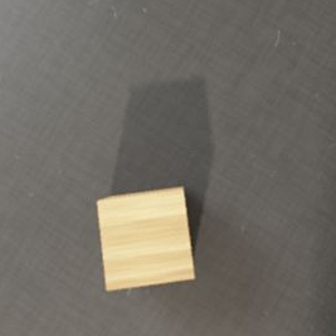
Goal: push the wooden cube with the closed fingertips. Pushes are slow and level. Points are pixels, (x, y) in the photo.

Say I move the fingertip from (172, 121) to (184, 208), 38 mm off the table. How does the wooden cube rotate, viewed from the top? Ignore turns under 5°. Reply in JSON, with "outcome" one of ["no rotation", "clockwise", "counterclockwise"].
{"outcome": "clockwise"}
